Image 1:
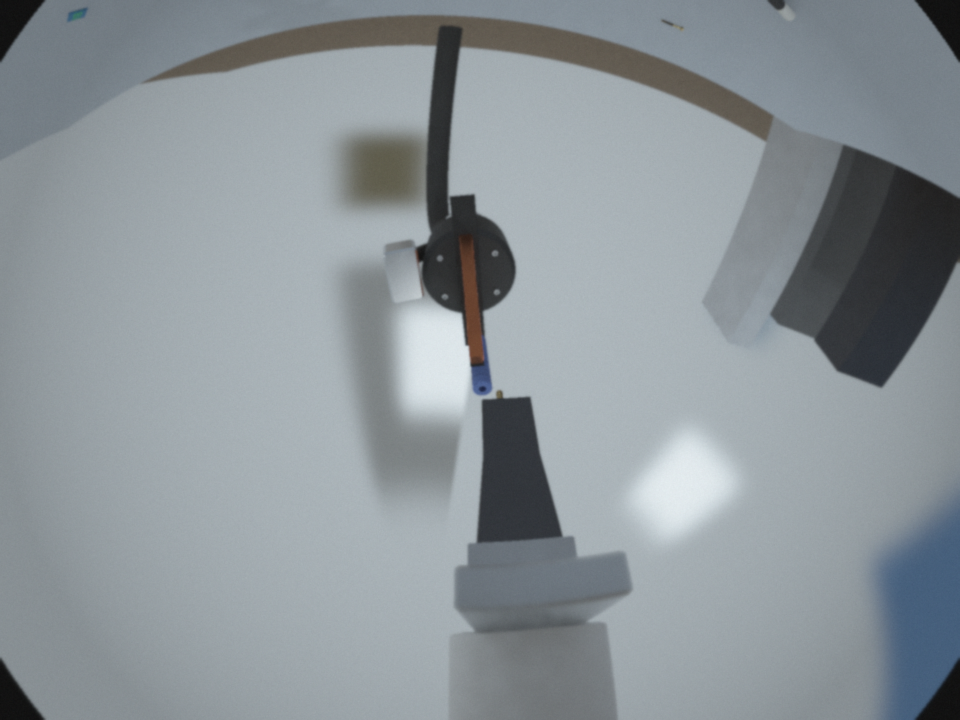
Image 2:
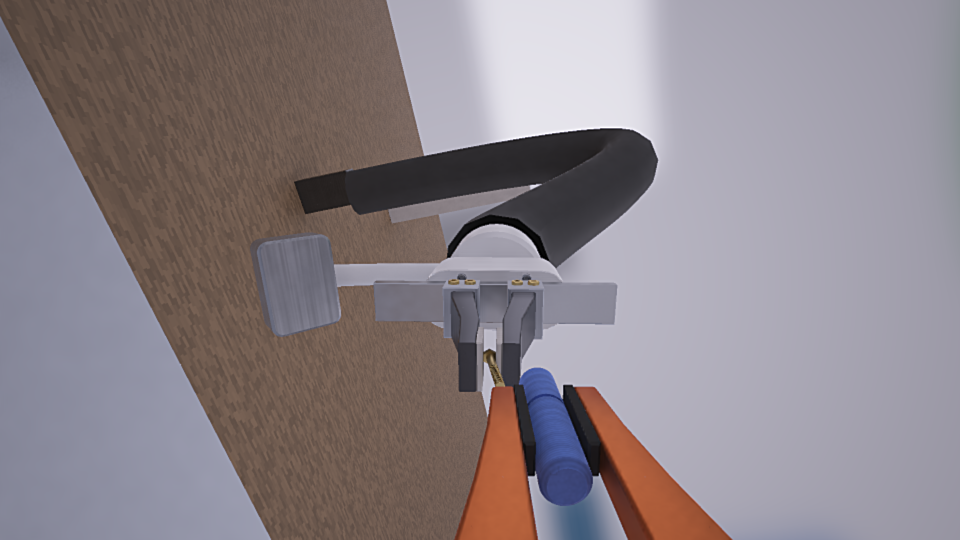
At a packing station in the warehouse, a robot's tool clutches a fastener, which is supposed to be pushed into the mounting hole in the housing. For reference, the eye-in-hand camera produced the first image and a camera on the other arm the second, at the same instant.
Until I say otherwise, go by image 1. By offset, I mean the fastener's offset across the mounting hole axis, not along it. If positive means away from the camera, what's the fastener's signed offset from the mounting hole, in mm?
-9 mm
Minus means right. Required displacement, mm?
7 mm
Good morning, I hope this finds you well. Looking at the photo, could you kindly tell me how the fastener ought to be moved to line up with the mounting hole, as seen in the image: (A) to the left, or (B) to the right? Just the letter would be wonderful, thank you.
A
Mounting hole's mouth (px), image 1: (482, 389)
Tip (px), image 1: (499, 392)
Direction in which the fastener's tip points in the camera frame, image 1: [-0.01, -0.51, 0.86]
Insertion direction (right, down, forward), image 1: [-0.06, -0.61, 0.79]
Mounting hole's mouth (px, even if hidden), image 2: (536, 383)
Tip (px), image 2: (500, 386)
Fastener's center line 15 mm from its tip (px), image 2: (492, 365)
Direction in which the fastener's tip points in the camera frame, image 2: [0.13, 0.22, -0.97]
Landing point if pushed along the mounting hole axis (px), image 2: (502, 407)
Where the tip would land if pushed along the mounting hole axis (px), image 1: (496, 372)
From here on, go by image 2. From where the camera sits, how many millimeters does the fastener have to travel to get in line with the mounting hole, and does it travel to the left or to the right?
10 mm, to the right
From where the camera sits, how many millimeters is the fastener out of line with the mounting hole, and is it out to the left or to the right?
10 mm, to the left
